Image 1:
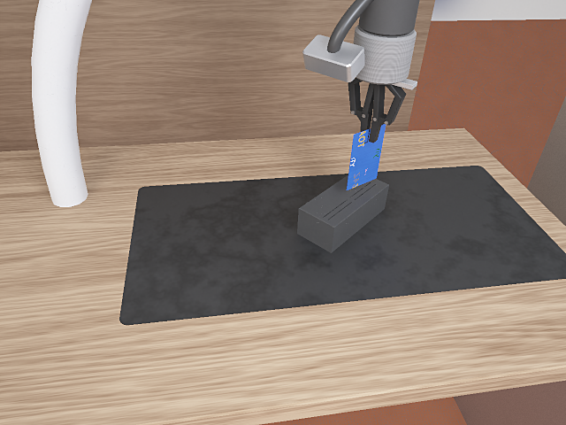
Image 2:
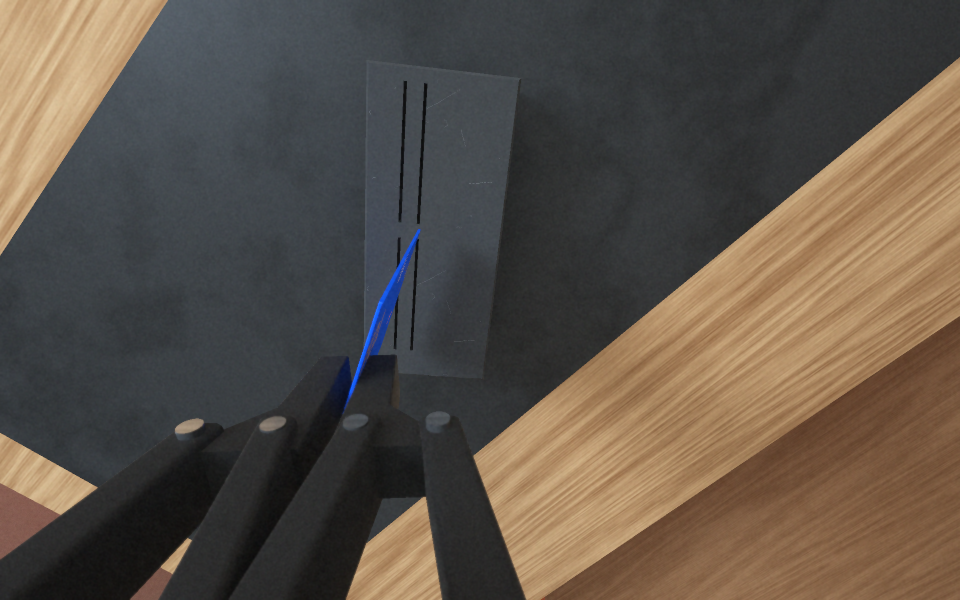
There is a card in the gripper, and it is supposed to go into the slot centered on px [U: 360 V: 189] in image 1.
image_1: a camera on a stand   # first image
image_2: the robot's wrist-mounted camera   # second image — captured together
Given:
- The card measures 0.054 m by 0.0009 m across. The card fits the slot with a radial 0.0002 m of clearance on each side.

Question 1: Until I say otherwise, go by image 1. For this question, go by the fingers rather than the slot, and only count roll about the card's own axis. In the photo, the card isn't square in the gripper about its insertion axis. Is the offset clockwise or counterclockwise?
Clockwise
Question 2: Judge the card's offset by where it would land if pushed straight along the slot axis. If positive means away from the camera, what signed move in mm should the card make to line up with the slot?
+10.5 mm
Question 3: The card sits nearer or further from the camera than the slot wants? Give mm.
Nearer, 10.5 mm.
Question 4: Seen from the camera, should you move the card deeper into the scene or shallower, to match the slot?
Deeper
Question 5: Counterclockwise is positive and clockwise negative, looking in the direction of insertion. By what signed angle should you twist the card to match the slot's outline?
+15°
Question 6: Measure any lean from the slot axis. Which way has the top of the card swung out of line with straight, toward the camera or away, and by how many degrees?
Toward the camera, 2°
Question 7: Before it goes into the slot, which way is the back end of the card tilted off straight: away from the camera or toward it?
The back end is tilted 2° toward the camera.
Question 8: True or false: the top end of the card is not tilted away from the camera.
True
